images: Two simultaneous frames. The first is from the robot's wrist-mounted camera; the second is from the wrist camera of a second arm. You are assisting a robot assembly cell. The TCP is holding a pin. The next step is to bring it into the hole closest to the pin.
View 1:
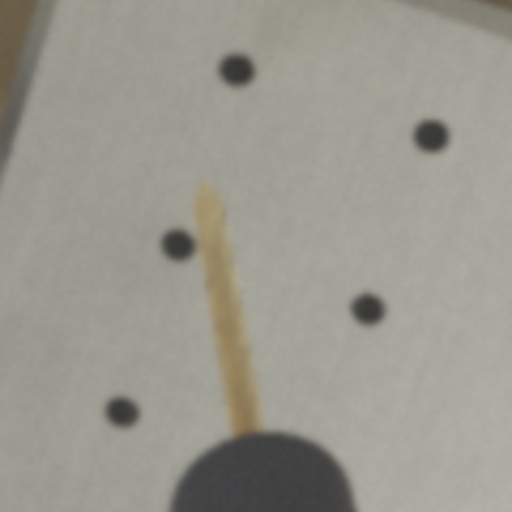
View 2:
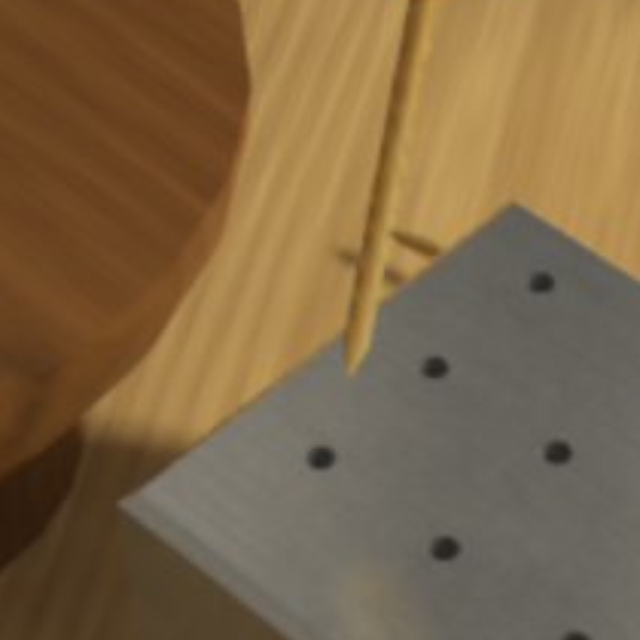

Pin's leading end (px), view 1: (203, 181)
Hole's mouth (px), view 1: (236, 70)
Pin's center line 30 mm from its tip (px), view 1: (251, 453)
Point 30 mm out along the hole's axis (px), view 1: (160, 273)
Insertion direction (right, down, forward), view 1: [0.09, -0.33, 0.94]
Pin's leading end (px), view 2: (349, 376)
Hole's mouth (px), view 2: (320, 457)
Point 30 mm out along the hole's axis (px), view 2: (312, 171)
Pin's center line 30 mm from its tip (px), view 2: (421, 10)
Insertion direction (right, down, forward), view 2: [0.01, 0.57, 0.82]
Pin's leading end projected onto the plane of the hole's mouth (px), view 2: (350, 473)
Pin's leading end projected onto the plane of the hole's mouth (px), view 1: (230, 110)
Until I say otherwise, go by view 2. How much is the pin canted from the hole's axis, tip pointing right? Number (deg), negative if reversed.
-10
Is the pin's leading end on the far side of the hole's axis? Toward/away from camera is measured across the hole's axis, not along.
No
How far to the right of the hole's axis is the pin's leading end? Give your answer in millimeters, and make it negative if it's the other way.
+2
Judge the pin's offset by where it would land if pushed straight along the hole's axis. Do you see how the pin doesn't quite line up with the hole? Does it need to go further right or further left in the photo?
It needs to go further left.
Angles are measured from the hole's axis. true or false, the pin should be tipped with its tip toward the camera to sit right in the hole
false
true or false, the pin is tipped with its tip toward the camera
true
